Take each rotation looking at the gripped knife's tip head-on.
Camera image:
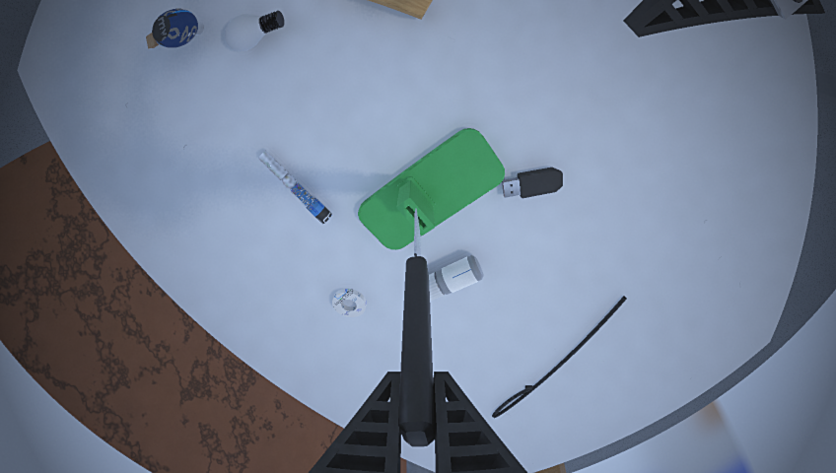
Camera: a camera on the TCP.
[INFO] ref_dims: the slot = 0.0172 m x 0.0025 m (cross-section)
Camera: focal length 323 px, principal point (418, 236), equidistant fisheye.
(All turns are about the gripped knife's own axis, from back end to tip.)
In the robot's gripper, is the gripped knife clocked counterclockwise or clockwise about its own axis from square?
Clockwise
